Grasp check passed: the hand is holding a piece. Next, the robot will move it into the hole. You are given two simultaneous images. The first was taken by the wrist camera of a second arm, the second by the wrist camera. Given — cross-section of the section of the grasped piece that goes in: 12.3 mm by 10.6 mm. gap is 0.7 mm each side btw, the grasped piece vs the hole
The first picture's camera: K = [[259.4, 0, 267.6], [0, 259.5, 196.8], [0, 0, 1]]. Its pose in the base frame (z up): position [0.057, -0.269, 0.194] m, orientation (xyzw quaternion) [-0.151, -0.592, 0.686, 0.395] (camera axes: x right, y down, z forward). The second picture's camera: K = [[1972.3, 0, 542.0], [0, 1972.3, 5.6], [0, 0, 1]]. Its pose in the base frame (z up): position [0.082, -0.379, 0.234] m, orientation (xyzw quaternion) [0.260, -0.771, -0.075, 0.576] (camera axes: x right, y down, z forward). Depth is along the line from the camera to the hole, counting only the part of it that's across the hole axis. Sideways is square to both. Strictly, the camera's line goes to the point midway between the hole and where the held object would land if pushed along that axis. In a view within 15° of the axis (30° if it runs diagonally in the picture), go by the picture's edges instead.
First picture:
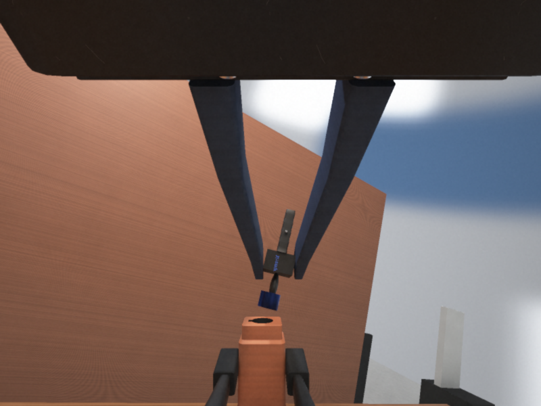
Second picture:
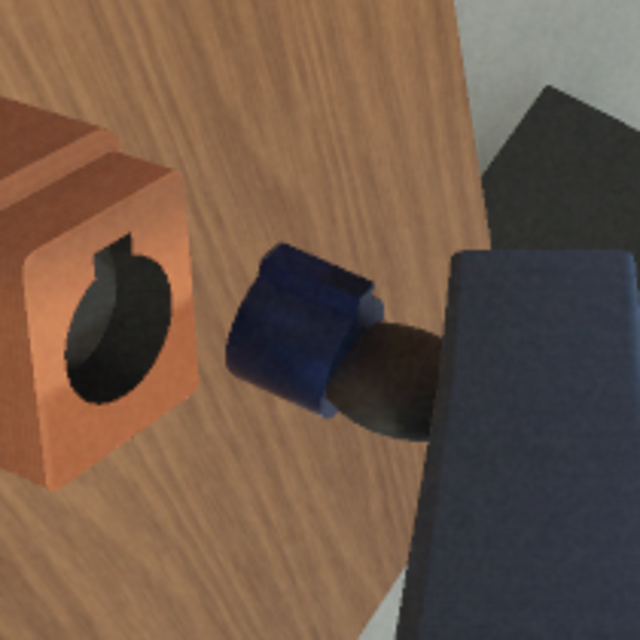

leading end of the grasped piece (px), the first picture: (268, 308)
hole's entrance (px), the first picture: (262, 320)
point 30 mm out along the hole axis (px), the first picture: (262, 264)
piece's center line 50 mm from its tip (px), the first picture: (286, 229)
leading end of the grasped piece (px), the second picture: (256, 315)
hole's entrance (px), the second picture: (120, 329)
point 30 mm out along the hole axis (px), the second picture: (435, 448)
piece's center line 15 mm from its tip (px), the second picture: (417, 387)
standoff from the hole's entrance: 4 mm
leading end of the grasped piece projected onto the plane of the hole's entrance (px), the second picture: (222, 303)
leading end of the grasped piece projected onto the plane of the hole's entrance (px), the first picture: (268, 315)
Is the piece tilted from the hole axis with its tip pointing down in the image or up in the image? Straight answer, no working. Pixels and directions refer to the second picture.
up
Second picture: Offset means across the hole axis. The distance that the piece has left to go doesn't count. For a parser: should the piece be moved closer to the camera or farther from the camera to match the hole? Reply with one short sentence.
It should be moved closer to the camera.
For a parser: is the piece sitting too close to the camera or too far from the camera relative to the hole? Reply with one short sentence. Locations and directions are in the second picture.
It is too far from the camera.
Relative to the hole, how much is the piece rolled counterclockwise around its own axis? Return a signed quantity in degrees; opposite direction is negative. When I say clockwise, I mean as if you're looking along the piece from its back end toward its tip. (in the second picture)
0.0
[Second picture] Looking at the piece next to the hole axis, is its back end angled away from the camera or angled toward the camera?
away
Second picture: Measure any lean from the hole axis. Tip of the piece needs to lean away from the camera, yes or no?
Yes
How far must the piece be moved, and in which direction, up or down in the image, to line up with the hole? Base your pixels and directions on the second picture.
5 mm down
